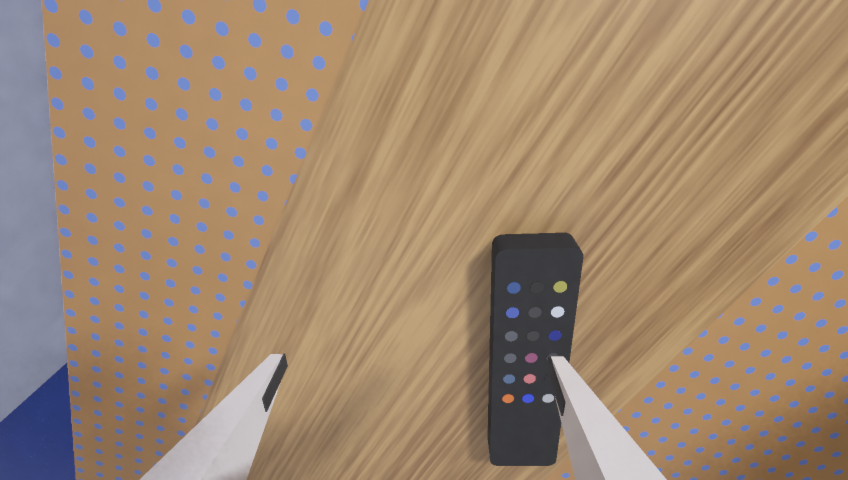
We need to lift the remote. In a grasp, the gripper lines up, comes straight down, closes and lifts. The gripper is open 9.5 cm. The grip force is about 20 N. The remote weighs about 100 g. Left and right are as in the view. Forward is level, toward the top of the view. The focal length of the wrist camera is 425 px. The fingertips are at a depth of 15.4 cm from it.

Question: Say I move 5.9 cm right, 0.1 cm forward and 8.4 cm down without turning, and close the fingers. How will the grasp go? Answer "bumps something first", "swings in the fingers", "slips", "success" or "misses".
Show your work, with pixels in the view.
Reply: Open fingertips: (445, 251) and (624, 250)
Their height above the table: 0.4 cm
Way in: clear.
The fingers overlap it by 1.3 cm from their tips.
Width at the pads: 4.3 cm
Once gripped, the pads press on it head-on.
Weight: about 100 g
Center of mass: (527, 362), 7.5 cm horizontally from the middle of where it's gripped
The pads can hold that.
Answer: success

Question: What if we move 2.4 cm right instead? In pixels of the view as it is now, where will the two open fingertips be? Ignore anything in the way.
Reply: (352, 361) and (616, 363)

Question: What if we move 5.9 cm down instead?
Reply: (325, 275) and (520, 275)
